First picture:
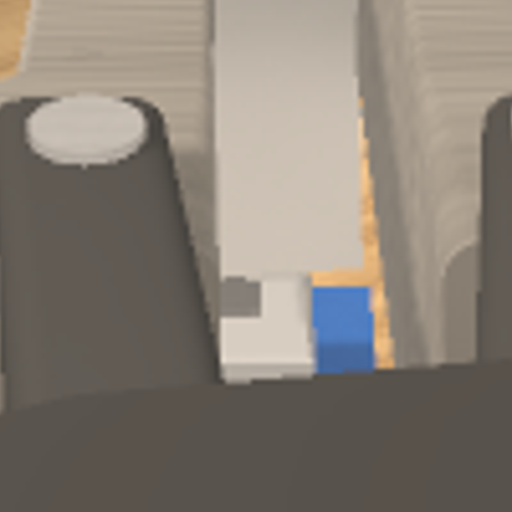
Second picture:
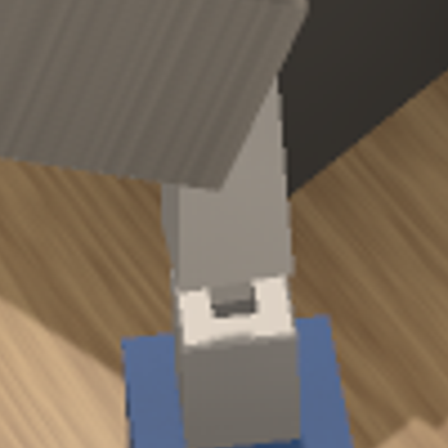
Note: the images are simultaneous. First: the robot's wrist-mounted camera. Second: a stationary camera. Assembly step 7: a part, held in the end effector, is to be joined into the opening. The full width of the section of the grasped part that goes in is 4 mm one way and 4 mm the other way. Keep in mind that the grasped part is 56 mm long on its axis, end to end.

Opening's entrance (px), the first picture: (228, 289)
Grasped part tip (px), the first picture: (272, 255)
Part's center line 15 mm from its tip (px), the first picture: (275, 106)
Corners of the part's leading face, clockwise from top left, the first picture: (239, 232), (299, 228), (307, 278), (245, 282)
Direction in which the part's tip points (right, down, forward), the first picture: [0.03, 0.74, 0.68]
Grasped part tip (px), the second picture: (228, 287)
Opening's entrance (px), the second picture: (233, 300)
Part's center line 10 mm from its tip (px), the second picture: (225, 210)
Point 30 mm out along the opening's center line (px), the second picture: (224, 62)
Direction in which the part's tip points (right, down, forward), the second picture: [-0.02, 0.81, 0.59]
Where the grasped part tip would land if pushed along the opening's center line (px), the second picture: (229, 322)
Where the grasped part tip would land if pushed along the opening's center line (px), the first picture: (272, 298)
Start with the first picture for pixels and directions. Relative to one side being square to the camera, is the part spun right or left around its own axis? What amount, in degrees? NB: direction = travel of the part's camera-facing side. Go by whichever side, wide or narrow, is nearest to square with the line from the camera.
7° right
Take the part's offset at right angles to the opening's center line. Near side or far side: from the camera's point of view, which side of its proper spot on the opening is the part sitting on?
Near side
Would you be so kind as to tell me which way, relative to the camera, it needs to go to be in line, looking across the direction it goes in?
Away from the camera
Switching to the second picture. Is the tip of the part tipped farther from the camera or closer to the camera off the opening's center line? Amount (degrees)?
0°
